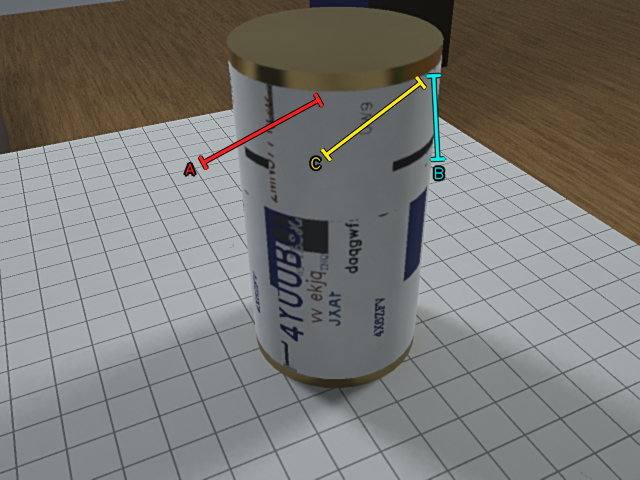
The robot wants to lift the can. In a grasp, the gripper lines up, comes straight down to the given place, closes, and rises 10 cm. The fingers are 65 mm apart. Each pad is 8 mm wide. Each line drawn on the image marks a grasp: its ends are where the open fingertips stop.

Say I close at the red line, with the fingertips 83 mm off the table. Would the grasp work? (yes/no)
no
